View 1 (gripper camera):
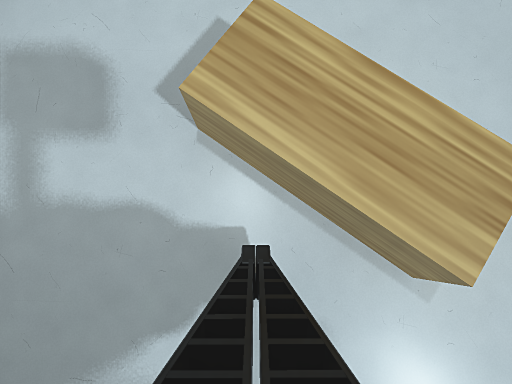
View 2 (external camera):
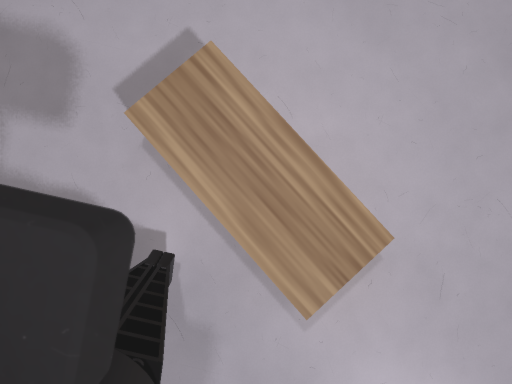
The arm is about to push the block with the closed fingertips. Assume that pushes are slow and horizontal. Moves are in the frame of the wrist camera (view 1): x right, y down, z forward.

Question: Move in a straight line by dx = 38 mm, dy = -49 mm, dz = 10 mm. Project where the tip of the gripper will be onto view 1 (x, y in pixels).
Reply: [329, 162]

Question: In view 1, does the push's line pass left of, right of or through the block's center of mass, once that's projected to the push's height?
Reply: Through it

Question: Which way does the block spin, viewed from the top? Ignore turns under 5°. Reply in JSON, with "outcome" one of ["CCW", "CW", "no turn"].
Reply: {"outcome": "no turn"}

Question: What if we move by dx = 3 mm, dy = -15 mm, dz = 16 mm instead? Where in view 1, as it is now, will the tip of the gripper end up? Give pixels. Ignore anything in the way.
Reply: [261, 228]

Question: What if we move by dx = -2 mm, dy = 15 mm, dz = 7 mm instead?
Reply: [252, 288]

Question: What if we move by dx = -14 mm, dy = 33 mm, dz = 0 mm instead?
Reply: [226, 329]

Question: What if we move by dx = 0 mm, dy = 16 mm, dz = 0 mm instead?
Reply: [255, 294]

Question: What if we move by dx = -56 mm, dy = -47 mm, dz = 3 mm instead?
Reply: [143, 166]

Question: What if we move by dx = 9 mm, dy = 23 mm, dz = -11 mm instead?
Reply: [275, 319]
